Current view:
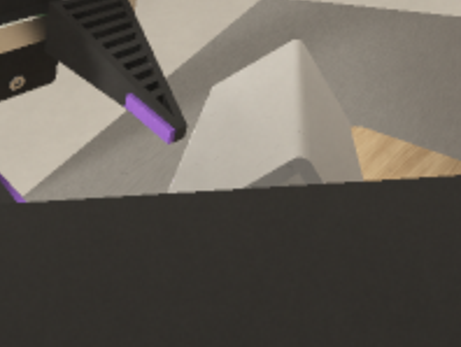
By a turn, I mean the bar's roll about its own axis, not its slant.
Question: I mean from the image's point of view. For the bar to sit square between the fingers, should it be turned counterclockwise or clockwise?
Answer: clockwise
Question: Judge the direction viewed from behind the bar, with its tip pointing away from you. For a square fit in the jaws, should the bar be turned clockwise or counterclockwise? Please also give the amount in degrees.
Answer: 27° clockwise
